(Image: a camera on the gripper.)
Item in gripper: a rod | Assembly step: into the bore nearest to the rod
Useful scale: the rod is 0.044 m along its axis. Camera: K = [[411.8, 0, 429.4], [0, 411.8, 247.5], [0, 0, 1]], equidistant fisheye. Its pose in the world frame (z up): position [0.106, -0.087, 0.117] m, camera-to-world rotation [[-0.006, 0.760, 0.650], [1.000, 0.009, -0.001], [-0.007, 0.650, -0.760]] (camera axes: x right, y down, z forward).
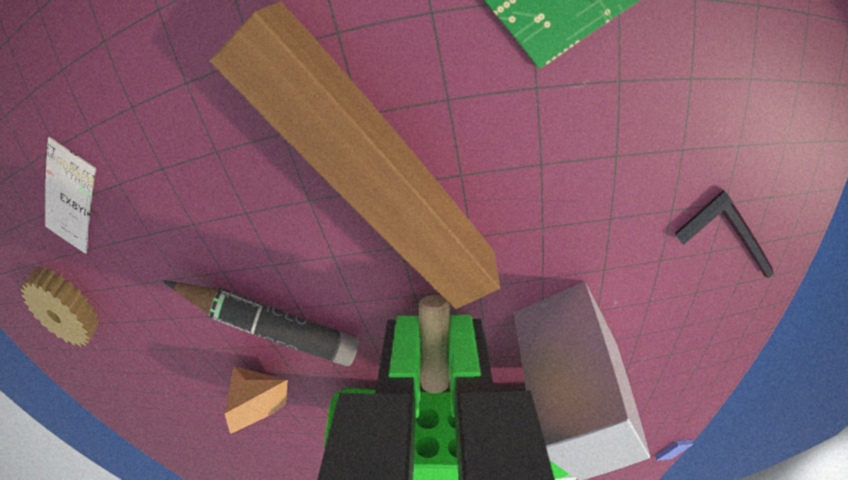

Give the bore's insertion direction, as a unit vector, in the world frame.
[1.00, -0.03, 0.00]

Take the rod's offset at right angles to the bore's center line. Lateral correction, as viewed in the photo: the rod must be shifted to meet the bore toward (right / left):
Left

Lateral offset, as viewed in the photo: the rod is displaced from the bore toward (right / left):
Right

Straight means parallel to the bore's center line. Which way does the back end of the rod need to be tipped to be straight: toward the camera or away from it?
The back end needs to be tipped toward the camera.

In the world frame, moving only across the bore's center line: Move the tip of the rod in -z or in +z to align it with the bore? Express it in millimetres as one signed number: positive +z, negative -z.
-0.8

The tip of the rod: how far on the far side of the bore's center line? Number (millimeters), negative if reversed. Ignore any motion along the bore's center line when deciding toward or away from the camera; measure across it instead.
-0.6

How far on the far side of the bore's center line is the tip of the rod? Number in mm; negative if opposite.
-0.6

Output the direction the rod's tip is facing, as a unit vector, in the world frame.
[0.95, 0.02, 0.31]

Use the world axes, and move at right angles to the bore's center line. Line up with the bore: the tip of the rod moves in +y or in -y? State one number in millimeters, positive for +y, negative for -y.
-2.0

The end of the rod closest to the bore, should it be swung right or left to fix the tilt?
It should be swung left.

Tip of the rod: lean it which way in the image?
Left

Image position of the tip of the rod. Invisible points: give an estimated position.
(434, 386)

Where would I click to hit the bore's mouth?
(427, 418)

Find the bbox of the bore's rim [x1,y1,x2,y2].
[415, 408, 439, 429]

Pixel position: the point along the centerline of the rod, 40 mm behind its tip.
(434, 309)

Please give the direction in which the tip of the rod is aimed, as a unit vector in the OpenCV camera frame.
[0.01, 0.92, 0.39]

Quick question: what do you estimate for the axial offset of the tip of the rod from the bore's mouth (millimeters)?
35.3 mm

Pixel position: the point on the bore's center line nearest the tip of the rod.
(430, 384)

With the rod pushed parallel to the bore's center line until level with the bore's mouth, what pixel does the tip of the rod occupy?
(431, 419)

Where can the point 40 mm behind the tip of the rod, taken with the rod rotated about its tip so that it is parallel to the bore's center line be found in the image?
(440, 331)
